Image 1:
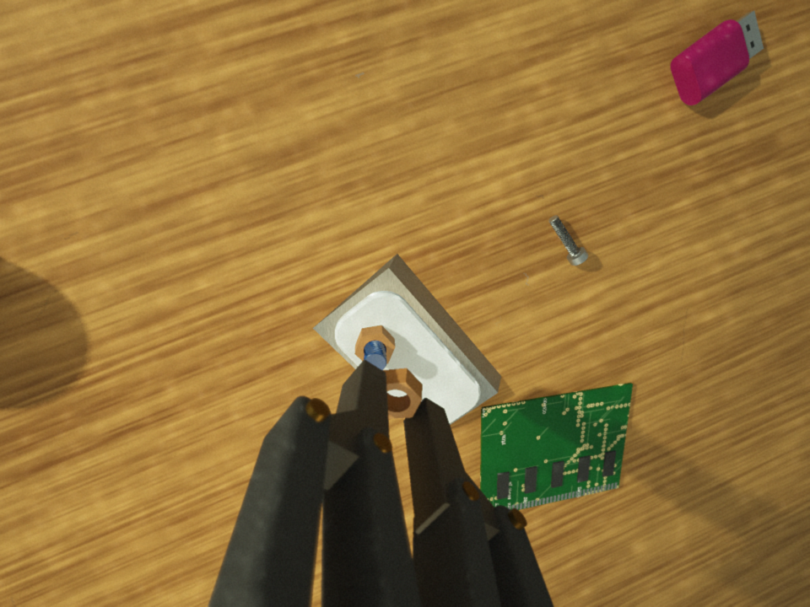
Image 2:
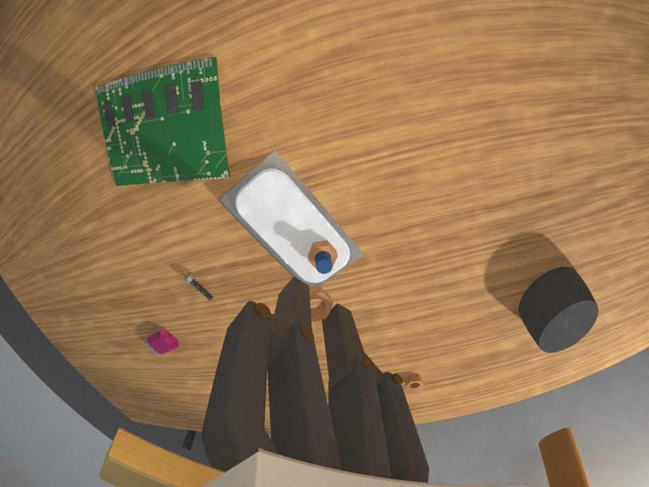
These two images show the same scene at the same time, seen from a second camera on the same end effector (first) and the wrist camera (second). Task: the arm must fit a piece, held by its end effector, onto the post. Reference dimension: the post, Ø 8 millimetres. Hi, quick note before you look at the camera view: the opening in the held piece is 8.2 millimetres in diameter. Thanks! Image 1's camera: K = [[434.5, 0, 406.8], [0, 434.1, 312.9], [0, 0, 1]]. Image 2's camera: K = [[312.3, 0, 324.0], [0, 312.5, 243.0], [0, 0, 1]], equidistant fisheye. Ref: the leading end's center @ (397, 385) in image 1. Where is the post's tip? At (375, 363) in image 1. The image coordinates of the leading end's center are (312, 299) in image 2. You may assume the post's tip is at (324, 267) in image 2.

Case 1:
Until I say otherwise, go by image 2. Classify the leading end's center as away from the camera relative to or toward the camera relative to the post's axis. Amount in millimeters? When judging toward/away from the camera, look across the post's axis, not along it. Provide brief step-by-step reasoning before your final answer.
Image 2: leading end at (312, 299), post at (324, 267)
Image 1: leading end at (397, 385), post at (375, 363)
Let g be the gap along the axis, d the offset away from image 2's camera, and s the offset to the right in image 2
s ≈ -6.9 mm
In image 2 it looks 12.6 mm out along the axis: 0.5 g + 0.87 d + 0.04 s = 12.6
In image 1 it looks 6.8 mm out along the axis: 0.52 g - 0.85 d + 0.09 s = 6.8
Solving: g = 19.8 mm, d = 3.4 mm
Final answer: away, 3.4 mm
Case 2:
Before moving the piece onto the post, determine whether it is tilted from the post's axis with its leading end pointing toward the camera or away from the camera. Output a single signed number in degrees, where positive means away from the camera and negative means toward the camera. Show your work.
Leading end at (312, 299)
10 mm back along its center line: (317, 312)
If it were straight, that would be at (313, 314)
The difference has a component of 1.5 px toward the camera
At about 2.01 px/mm, that's 1.5 / 2.01 = 0.7 mm
Its back end leans asin(0.7 / 10) = 4° that way, so its leading end points away from the camera
Final answer: 4
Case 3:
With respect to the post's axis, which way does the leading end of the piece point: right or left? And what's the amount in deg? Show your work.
Leading end at (312, 299)
10 mm back along its center line: (317, 312)
If it were straight, that would be at (313, 314)
The difference has a component of 3.7 px right
At about 2.57 px/mm, that's 3.7 / 2.57 = 1.4 mm
Its back end leans asin(1.4 / 10) = 8° that way, so its leading end points left
Final answer: left, 8 deg
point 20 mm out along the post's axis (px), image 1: (376, 398)
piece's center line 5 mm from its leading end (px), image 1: (396, 397)
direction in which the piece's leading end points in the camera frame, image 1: [0.06, -0.50, 0.86]
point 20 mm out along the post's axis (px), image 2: (328, 290)
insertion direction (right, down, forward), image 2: [-0.08, -0.42, 0.90]
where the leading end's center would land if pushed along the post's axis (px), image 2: (310, 275)
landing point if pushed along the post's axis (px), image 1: (394, 352)
